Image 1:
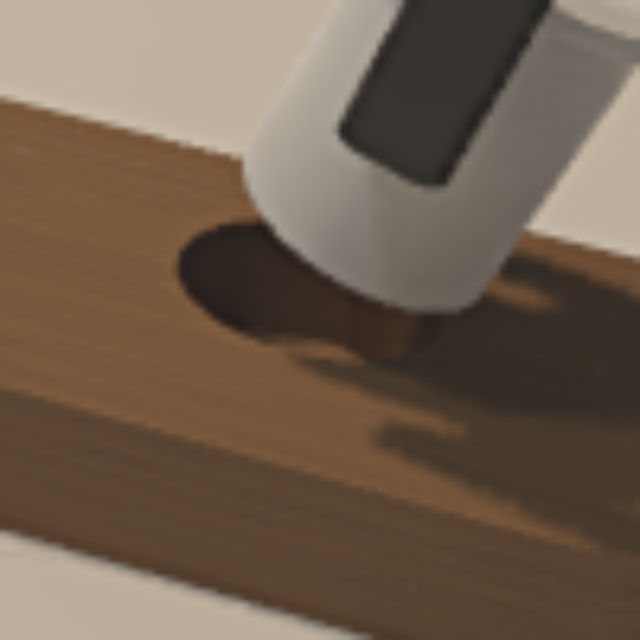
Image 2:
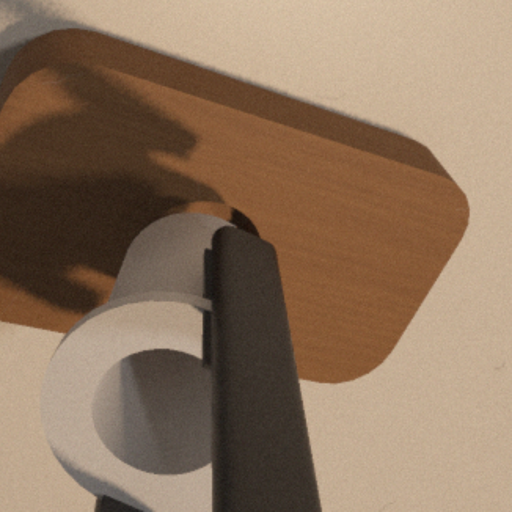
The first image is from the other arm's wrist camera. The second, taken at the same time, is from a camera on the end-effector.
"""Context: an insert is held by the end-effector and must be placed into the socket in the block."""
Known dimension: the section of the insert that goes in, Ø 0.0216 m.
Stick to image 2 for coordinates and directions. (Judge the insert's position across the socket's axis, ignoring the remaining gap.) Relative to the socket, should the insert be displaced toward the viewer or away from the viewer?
Away from the viewer

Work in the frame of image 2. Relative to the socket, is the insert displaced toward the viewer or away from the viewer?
Toward the viewer

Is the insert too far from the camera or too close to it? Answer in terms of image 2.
Too close to the camera, by 4 mm.

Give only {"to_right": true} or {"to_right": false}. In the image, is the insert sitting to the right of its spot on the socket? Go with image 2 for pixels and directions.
{"to_right": false}

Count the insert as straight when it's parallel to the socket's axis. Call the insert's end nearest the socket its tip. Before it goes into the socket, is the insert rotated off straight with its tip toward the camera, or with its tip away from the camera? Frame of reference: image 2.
It's rotated with its tip away from the camera.

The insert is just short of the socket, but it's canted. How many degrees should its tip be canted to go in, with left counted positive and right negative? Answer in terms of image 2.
+13°

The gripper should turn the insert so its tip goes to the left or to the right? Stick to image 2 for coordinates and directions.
So the tip goes to the left.

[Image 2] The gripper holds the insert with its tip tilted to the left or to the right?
The tip is tilted to the right.
